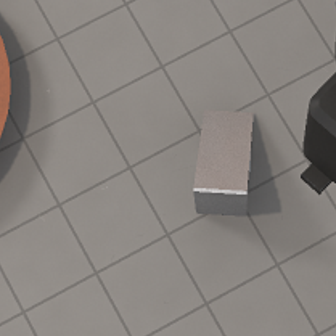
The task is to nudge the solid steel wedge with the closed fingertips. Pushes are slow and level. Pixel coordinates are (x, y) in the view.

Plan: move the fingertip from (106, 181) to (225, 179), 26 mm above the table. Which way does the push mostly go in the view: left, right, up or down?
right

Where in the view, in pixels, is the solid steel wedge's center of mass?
(223, 170)

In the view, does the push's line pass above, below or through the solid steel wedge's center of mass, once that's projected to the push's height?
Below it

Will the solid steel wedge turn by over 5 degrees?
Yes
